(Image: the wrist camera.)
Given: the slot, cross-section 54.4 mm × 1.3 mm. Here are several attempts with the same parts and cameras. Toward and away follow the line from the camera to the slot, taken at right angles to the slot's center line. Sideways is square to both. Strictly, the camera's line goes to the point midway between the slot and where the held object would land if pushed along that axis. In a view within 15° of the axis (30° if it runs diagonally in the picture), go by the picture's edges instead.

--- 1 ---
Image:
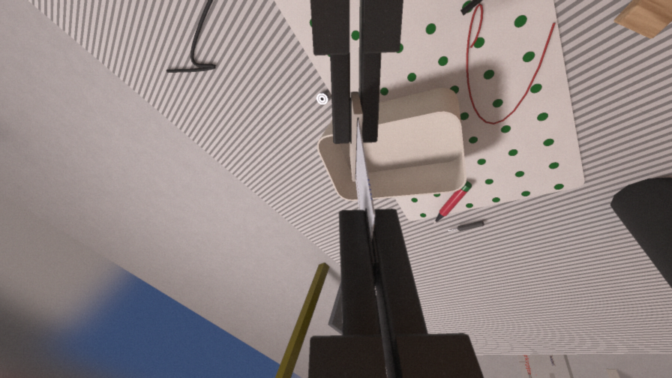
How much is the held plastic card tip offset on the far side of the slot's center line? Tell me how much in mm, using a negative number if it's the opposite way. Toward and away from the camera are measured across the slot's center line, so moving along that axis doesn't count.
0.0

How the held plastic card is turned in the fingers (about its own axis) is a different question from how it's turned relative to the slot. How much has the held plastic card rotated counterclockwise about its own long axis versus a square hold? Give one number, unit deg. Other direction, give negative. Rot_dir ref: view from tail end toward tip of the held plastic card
0

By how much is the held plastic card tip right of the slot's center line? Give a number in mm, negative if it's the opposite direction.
0.0
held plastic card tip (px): (357, 153)
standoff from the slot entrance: 2.3 mm

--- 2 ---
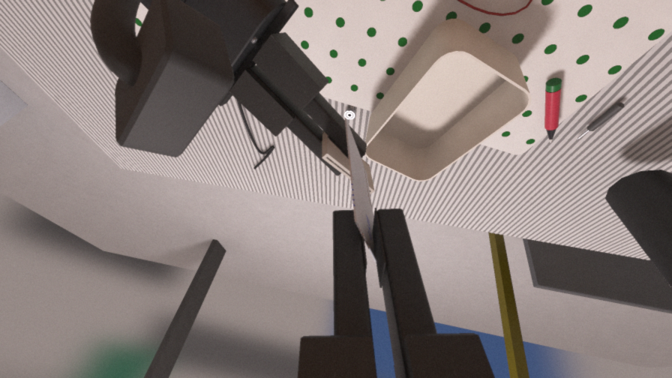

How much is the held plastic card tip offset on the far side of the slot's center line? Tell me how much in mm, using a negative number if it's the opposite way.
-33.3

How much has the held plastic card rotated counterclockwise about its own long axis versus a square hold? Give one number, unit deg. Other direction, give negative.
18

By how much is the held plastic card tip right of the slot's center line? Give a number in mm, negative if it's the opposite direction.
8.0
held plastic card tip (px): (356, 148)
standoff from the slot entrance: 10.2 mm

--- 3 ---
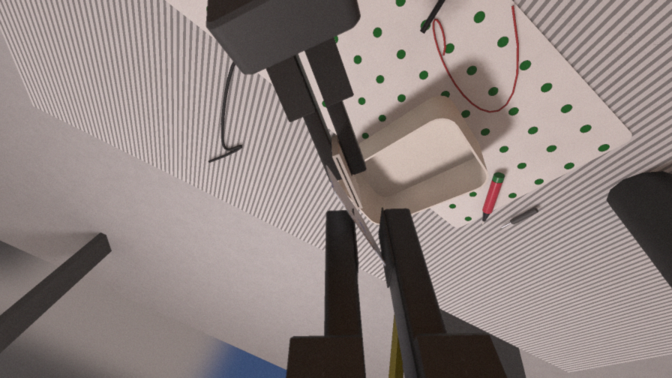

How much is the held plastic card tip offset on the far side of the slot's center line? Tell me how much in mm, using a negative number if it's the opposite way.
-2.5

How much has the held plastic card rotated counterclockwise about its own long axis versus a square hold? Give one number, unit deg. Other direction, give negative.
32

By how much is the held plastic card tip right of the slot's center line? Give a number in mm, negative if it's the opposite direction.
-3.6
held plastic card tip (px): (345, 193)
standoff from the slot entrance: 16.5 mm

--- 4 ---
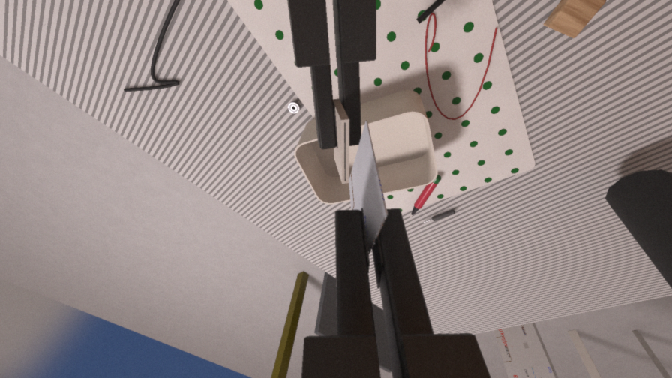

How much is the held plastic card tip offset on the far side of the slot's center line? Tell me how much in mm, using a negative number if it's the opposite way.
-5.2

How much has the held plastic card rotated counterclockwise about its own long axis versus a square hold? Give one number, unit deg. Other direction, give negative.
-12

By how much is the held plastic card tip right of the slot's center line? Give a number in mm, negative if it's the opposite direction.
8.8
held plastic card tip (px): (357, 153)
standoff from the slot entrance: 11.3 mm

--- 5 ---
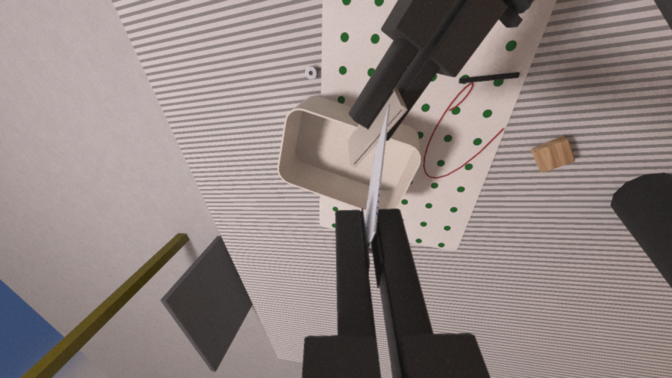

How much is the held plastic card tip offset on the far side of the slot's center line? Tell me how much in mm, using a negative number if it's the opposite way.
-7.5

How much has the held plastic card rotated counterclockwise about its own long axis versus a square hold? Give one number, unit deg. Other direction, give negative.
-5

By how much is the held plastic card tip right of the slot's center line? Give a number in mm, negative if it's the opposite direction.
3.3
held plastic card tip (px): (380, 136)
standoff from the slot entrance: 9.5 mm

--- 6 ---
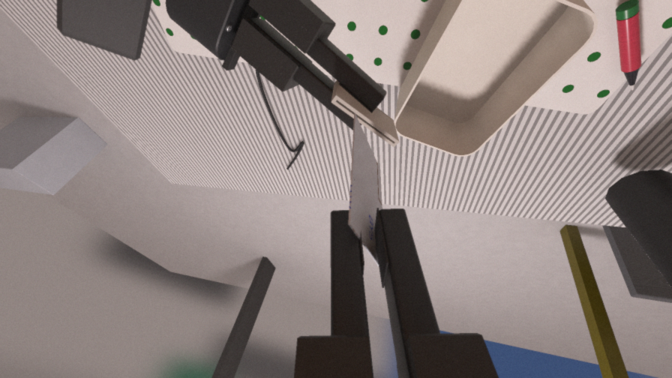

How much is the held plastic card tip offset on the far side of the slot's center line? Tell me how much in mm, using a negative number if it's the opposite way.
11.0

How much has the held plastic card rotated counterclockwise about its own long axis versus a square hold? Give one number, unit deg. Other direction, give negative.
23
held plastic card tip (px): (368, 144)
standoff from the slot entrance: 11.3 mm

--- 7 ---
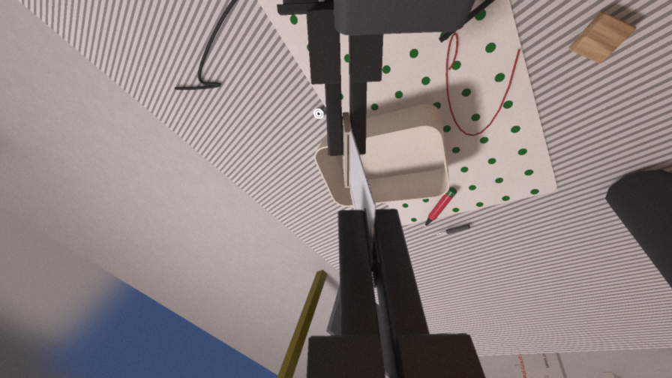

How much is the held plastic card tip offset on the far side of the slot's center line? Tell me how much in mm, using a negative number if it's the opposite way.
-18.6

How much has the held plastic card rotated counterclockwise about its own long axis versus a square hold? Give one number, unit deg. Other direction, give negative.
0

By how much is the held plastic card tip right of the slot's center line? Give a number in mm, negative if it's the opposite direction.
1.9
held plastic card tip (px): (350, 163)
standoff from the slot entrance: 28.5 mm

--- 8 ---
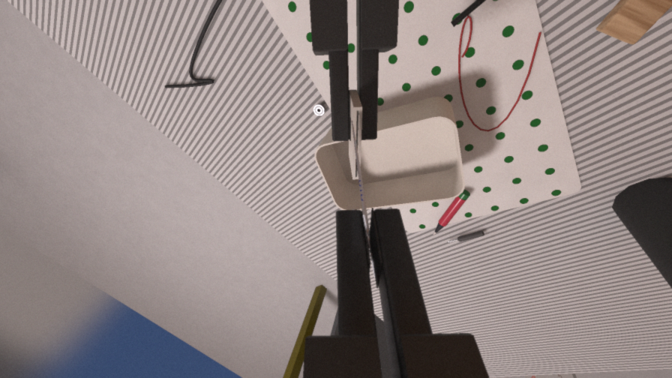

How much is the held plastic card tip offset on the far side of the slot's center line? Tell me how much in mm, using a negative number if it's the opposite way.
3.7

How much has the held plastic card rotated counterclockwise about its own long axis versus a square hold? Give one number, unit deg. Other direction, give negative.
9

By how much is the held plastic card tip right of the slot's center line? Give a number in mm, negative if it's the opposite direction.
-0.8
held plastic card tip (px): (357, 153)
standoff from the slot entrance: 2.8 mm
